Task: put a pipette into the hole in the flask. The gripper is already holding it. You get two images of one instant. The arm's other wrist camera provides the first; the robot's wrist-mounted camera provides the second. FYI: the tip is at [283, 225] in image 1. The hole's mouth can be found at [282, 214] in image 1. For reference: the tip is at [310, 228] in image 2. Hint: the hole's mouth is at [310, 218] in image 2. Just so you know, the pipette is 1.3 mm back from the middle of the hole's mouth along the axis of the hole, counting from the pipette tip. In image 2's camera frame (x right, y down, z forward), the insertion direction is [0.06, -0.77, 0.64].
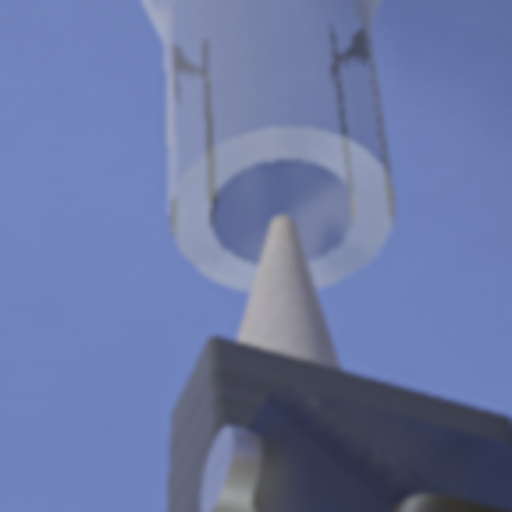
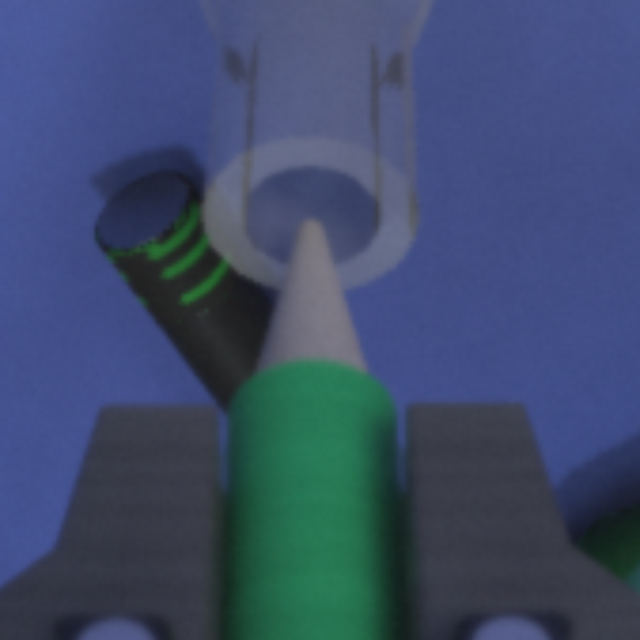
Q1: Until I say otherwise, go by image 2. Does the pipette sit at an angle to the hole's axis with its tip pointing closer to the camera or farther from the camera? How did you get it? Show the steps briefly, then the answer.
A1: If it were straight, the pipette would be seen about 43° from end-on
It's seen about 40° from end-on
Its back end leans 43 - 40 = 3° closer to the camera, so its tip points farther from the camera
Final answer: farther
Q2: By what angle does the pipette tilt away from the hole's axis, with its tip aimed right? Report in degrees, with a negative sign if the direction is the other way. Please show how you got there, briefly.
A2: Tip at [310, 228]
30 mm back along its center line: [312, 499]
If it were straight, that would be at [302, 515]
The difference has a component of 10.1 px right
At about 14.05 px/mm, that's 10.1 / 14.05 = 0.7 mm
Its back end leans asin(0.7 / 30) = 1° that way, so its tip points left
Final answer: -1
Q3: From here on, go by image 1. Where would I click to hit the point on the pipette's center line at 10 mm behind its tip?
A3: [284, 310]
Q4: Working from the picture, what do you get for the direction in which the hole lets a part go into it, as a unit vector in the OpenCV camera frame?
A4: [-0.01, -0.76, 0.66]
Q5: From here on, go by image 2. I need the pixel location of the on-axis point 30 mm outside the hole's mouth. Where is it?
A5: [302, 501]
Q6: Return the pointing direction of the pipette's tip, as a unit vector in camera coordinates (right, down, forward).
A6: [0.04, -0.73, 0.69]
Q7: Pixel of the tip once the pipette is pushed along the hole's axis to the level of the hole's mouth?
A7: [310, 218]
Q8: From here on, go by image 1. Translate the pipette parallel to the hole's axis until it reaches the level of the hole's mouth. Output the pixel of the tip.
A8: [282, 214]
